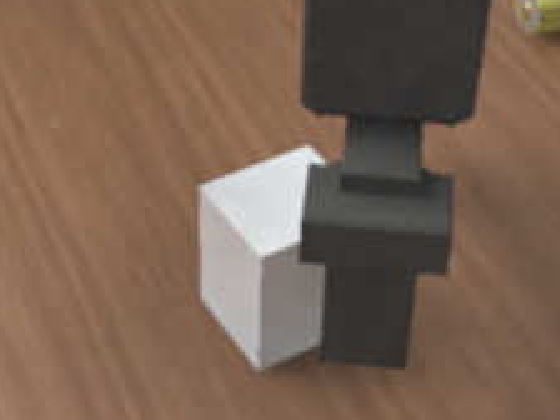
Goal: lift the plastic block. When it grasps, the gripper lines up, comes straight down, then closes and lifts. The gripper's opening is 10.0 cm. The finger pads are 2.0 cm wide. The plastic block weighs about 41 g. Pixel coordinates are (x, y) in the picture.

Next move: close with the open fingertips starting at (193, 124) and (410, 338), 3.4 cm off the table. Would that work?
Yes.
